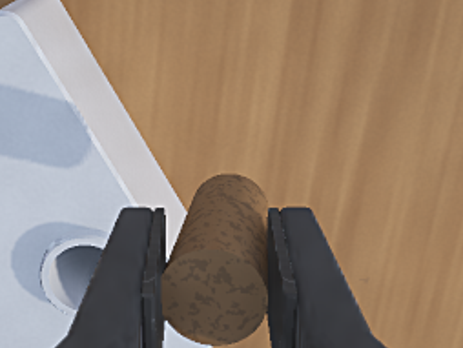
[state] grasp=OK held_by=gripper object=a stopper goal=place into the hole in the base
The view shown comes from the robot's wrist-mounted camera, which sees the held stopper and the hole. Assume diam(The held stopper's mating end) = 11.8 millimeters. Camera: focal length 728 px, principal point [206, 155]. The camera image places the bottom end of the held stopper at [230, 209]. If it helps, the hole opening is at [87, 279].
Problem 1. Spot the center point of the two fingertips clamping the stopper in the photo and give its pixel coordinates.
[216, 255]
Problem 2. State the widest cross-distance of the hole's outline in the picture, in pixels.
77 px
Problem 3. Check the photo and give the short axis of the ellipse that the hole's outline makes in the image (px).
66 px
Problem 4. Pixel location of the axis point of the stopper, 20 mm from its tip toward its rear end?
[216, 278]
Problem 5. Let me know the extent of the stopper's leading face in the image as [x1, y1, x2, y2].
[192, 173, 268, 243]
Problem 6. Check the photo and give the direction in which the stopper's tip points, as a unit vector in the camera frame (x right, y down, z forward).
[0.11, -0.34, 0.93]
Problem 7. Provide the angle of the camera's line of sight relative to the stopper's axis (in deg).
25°
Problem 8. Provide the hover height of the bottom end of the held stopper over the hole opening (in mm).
10.0 mm
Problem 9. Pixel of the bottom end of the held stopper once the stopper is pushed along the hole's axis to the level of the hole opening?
[228, 182]
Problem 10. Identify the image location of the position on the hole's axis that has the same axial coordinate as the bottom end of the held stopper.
[77, 312]
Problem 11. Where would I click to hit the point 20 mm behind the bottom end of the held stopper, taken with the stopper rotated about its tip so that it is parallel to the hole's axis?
[235, 280]
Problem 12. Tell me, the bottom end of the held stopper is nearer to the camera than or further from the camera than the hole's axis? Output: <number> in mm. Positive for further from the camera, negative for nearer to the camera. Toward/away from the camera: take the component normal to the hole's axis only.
-20.6
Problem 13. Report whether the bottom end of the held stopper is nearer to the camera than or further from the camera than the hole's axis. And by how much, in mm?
nearer, 20.6 mm
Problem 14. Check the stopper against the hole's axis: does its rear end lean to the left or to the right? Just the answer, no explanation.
left
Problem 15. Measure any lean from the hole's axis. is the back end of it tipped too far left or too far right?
left
